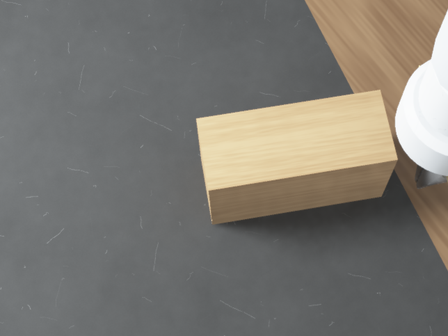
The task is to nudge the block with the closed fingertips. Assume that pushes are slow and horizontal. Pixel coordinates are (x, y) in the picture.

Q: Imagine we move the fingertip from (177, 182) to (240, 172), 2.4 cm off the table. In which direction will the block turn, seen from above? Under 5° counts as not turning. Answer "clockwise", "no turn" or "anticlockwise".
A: no turn
